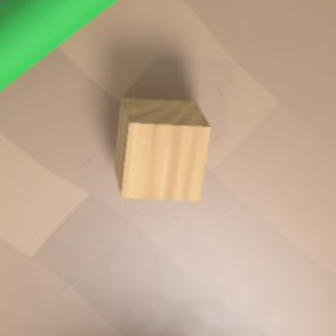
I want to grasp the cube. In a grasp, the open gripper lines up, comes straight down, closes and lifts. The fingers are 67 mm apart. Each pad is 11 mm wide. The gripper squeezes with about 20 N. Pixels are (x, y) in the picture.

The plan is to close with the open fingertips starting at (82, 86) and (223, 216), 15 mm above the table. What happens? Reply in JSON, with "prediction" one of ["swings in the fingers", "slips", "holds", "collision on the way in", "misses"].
{"prediction": "holds"}
